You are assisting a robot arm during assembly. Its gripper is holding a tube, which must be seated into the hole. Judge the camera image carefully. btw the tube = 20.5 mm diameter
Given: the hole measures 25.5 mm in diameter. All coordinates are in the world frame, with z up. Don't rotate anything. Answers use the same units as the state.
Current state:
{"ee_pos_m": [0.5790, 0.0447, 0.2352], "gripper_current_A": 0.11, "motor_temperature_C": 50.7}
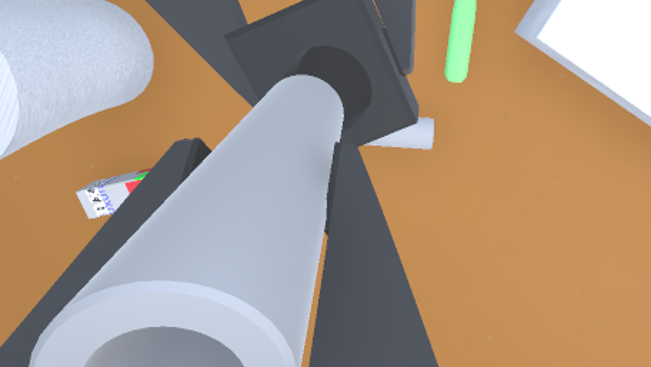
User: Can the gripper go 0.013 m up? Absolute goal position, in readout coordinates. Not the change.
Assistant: [0.5790, 0.0447, 0.2482]
